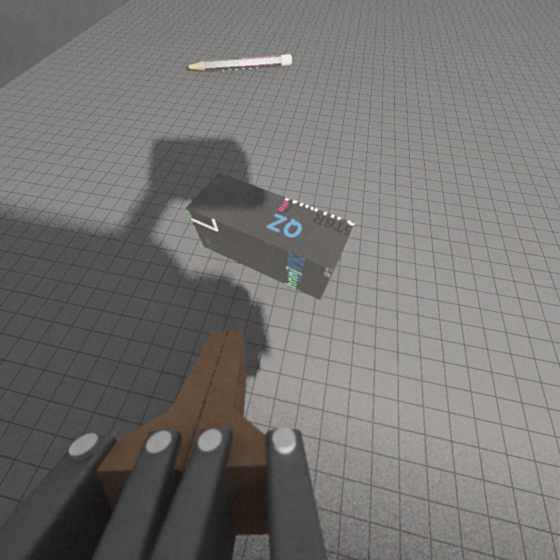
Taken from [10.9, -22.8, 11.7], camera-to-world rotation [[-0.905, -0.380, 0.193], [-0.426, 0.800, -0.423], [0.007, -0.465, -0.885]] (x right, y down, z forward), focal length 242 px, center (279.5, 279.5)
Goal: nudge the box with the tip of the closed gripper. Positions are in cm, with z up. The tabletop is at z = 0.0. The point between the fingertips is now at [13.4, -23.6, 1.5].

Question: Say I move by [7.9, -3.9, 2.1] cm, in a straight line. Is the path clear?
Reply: Yes.

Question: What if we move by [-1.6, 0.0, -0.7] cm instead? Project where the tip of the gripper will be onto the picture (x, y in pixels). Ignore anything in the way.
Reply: [267, 376]

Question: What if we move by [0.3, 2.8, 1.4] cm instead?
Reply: [166, 428]

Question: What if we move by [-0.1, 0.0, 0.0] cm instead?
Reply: [233, 357]

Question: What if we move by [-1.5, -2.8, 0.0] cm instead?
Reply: [291, 312]
